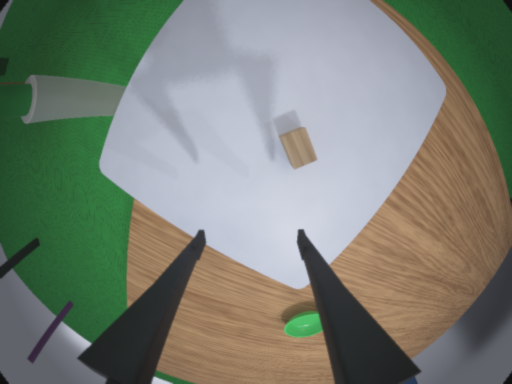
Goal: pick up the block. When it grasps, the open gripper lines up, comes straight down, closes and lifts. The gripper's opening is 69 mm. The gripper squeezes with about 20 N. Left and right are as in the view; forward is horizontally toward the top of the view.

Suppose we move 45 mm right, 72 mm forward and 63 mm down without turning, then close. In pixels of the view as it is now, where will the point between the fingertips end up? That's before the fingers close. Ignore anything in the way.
(300, 134)

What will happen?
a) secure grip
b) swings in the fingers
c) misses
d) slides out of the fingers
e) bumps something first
a

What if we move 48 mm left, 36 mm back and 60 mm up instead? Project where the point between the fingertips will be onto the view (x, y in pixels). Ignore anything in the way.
(174, 325)

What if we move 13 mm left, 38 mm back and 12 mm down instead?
(237, 264)

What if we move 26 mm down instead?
(252, 220)

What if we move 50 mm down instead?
(252, 208)

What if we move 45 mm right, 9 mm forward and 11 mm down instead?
(308, 219)

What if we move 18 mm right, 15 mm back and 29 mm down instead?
(271, 234)

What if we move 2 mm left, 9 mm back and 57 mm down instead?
(251, 214)

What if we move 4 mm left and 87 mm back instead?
(247, 307)
